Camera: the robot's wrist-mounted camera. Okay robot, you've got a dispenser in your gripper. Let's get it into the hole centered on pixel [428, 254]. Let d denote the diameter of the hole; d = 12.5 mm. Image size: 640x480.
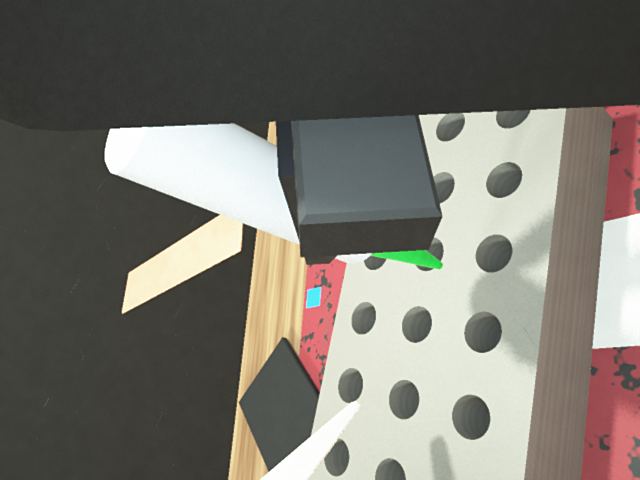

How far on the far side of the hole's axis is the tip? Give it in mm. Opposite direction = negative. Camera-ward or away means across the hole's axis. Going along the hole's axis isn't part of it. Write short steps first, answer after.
Tip at [439, 265], hole at [428, 254]
Gap along the axis ≈ 16.9 mm
Pushed straight in, it lands at [470, 280]
Its miss has a component of 48.7 px to the near side
Scale that way ≈ 2.44 px/mm
Offset = 48.7 / 2.44 = 20.0 mm
=> -20.0

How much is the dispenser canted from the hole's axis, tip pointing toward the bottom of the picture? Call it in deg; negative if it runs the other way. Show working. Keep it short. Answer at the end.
Tip at [439, 265]
50 mm back along its center line: [318, 211]
If it were straight, that would be at [318, 207]
The difference has a component of 2.9 px toward the bottom of the picture
At about 4.19 px/mm, that's 2.9 / 4.19 = 0.7 mm
Its rear end leans asin(0.7 / 50) = 1° that way, so its tip points toward the top of the picture
=> -1

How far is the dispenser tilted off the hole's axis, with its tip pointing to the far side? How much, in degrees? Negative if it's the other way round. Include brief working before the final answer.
Tip at [439, 265]
50 mm back along its center line: [318, 211]
If it were straight, that would be at [318, 207]
The difference has a component of 1.1 px to the near side
At about 2.51 px/mm, that's 1.1 / 2.51 = 0.4 mm
Its rear end leans asin(0.4 / 50) = 0° that way
=> 0

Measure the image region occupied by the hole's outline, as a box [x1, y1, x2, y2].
[413, 237, 443, 271]

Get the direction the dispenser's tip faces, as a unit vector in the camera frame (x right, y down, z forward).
[0.72, 0.30, 0.62]

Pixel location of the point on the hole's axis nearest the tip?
[398, 239]
